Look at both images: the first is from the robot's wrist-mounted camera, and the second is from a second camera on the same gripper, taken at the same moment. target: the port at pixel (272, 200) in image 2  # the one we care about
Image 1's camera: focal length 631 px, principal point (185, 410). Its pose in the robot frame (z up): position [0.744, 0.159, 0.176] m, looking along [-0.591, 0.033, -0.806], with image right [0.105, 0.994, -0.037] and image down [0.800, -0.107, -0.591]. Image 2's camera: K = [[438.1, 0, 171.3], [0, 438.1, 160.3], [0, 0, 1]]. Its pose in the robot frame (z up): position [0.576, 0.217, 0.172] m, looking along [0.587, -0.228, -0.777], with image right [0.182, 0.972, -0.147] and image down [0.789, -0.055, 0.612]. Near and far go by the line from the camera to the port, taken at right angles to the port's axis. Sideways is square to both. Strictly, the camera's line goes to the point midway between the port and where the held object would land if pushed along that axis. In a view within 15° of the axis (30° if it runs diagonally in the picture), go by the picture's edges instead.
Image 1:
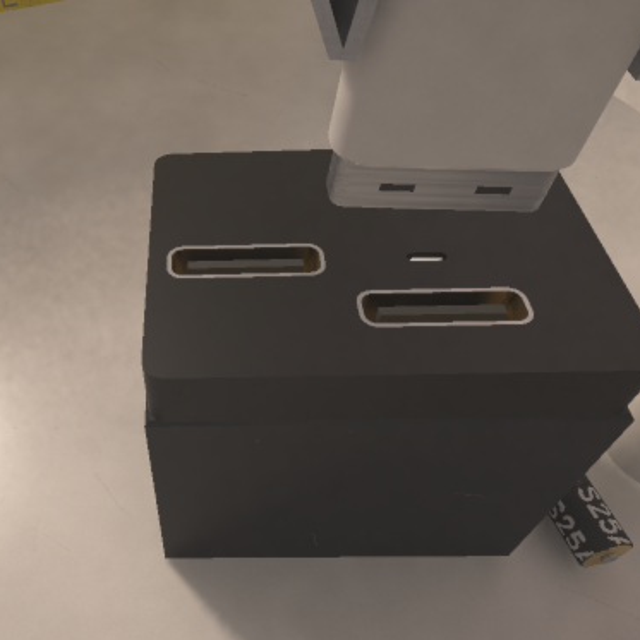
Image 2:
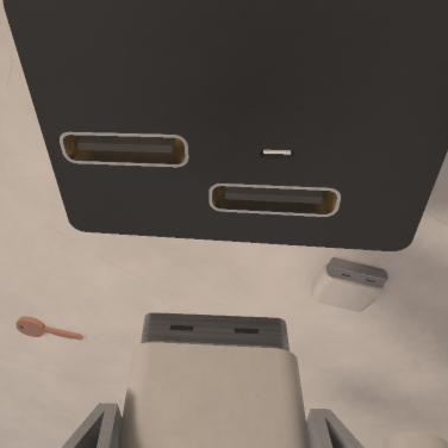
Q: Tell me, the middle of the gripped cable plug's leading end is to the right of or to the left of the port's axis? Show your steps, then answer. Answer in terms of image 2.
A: Leading end at (214, 324), port at (272, 200)
Gap along the axis ≈ 32.5 mm
Pushed straight in, it lands at (222, 220)
Its miss has a component of 49.8 px to the left
Scale that way ≈ 3.69 px/mm
Offset = 49.8 / 3.69 = 13.5 mm
Answer: left

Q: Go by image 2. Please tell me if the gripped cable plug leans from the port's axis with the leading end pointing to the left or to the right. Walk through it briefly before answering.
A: Leading end at (214, 324)
20 mm back along its center line: (212, 419)
If it were straight, that would be at (206, 419)
The difference has a component of 6.3 px to the right
At about 5.3 px/mm, that's 6.3 / 5.3 = 1.2 mm
Its rear end leans asin(1.2 / 20) = 3° that way, so its leading end points to the left
Answer: left

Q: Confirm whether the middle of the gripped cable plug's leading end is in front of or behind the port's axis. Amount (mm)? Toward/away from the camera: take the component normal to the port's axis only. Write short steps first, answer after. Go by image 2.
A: Image 2: leading end at (214, 324), port at (272, 200)
Image 1: leading end at (430, 194), port at (443, 306)
Let g be the gap along the axis, d the offset away from image 2's camera, and s the offset to the right in image 2
s ≈ -13.5 mm
In image 2 it looks 27.5 mm out along the axis: 0.68 g + 0.73 d + 0.06 s = 27.5
In image 1 it looks 15.1 mm out along the axis: 0.75 g - 0.58 d + 0.32 s = 15.1
Solving: g = 32.5 mm, d = 8.5 mm
Answer: behind, 8.5 mm
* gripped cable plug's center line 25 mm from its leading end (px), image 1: (500, 13)
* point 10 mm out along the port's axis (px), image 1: (459, 268)
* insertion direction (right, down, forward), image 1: [0.04, 0.59, 0.81]
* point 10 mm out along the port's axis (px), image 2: (274, 227)
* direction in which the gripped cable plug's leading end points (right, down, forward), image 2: [0.09, -0.61, 0.79]
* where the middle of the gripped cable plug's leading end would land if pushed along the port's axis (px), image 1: (384, 340)
